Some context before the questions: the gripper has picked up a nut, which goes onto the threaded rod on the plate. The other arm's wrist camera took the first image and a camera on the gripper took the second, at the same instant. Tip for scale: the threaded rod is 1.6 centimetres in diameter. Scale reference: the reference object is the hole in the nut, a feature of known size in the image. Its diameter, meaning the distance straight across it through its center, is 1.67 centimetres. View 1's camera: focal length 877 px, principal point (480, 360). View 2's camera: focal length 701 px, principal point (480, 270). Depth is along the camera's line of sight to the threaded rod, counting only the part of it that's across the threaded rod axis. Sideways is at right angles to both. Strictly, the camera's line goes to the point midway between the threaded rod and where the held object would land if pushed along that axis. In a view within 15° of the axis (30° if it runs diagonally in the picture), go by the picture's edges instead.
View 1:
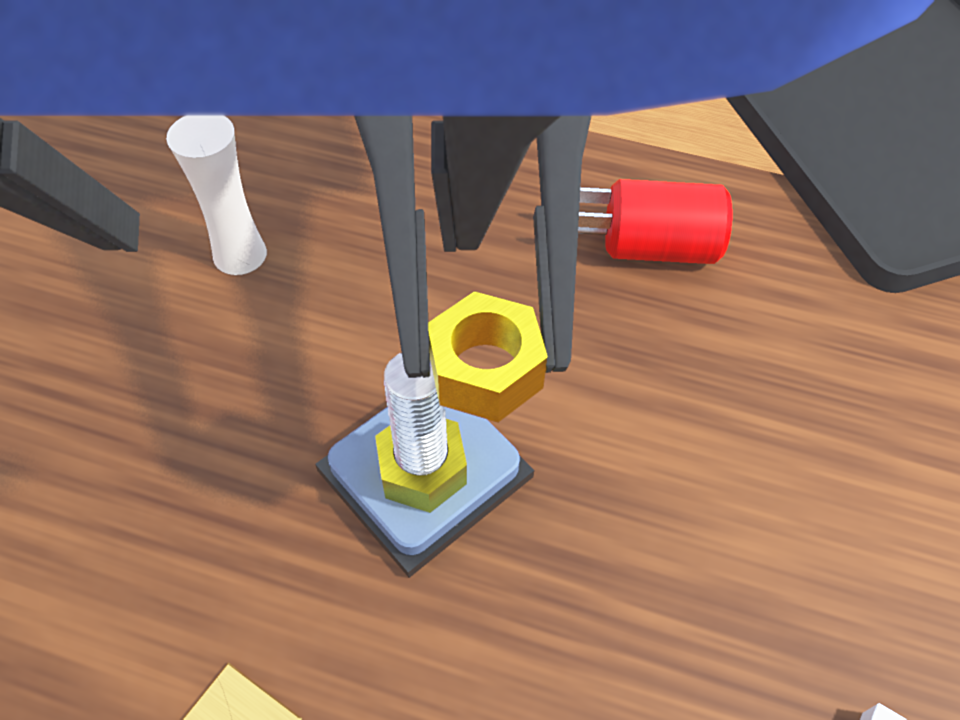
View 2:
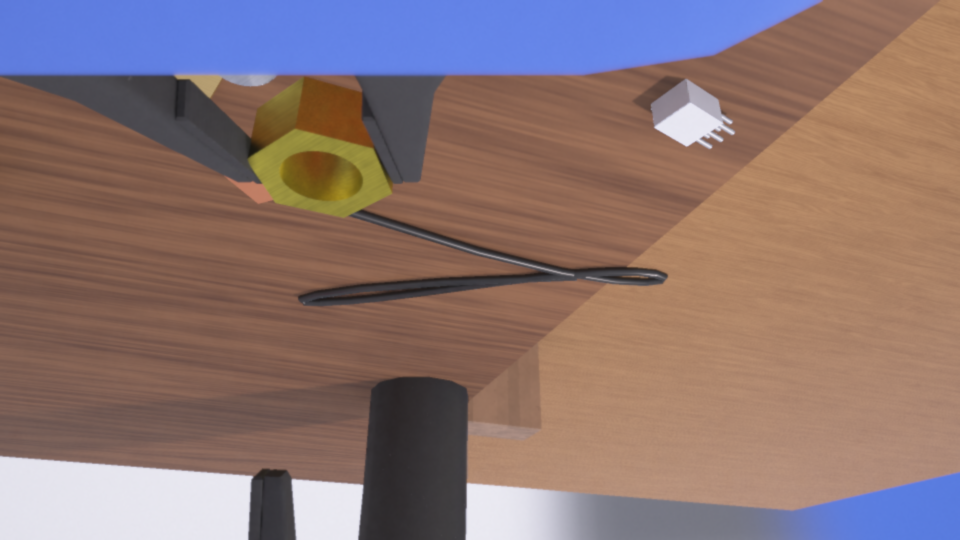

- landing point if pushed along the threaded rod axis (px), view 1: (484, 395)
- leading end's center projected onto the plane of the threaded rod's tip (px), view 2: (334, 87)
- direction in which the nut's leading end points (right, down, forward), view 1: [-0.01, 0.57, 0.82]
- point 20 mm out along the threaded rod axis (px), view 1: (409, 328)
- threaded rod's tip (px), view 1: (413, 373)
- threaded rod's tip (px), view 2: (241, 61)
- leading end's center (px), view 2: (329, 125)
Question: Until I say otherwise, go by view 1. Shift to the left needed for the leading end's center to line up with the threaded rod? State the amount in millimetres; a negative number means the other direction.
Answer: 18.2
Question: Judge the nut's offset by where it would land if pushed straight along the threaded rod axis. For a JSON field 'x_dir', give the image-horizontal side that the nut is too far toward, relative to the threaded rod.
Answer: right
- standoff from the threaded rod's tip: 10.8 mm
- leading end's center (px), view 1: (485, 372)
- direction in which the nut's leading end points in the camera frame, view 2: [0.00, -0.87, 0.50]
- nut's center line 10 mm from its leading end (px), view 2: (323, 163)
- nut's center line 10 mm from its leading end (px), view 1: (486, 348)
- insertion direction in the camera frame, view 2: [0.00, -0.88, 0.48]
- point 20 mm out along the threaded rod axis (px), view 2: (224, 136)
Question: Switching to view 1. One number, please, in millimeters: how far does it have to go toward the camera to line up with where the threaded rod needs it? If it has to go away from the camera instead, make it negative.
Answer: -7.4 mm
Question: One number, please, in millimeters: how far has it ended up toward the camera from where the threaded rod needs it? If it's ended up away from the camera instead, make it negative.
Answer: +7.4 mm
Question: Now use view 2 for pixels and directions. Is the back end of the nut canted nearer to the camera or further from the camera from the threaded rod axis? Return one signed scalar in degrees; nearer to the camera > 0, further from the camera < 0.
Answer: 1
